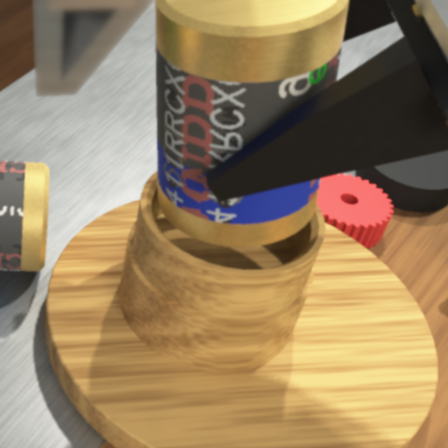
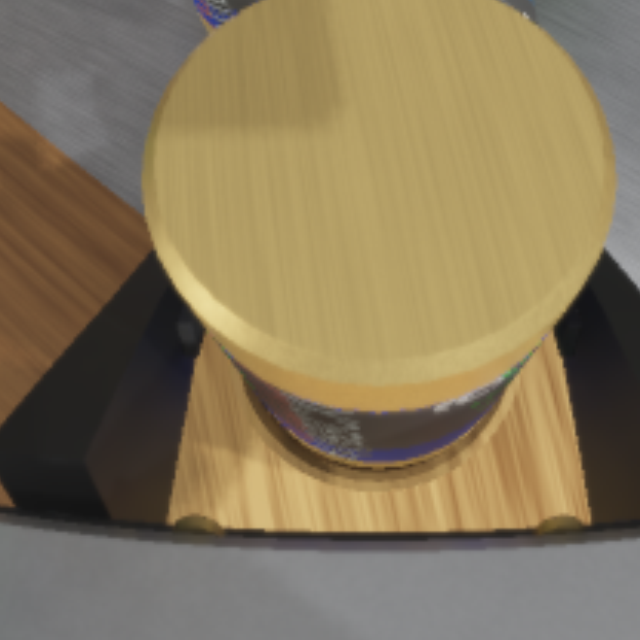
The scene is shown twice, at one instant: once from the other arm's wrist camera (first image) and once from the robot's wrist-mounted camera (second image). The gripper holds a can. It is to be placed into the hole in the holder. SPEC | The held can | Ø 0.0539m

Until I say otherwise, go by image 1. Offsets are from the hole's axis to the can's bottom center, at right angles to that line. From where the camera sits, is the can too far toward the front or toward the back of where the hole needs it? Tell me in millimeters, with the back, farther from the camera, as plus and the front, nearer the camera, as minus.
+1 mm
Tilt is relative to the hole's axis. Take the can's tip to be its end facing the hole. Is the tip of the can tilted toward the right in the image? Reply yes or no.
yes
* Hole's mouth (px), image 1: [231, 210]
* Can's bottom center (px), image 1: [235, 199]
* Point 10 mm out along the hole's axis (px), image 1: [238, 187]
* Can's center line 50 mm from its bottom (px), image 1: [244, 73]
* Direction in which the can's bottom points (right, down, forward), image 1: [0.11, 0.74, 0.67]
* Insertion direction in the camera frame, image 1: [-0.05, 0.73, 0.68]
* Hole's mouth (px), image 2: [375, 340]
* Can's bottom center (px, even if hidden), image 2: [379, 340]
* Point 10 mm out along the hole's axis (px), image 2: [375, 334]
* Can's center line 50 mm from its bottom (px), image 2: [379, 241]
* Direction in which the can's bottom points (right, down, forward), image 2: [0.00, 0.41, 0.91]
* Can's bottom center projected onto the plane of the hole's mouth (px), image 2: [379, 342]
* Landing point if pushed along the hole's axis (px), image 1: [232, 208]
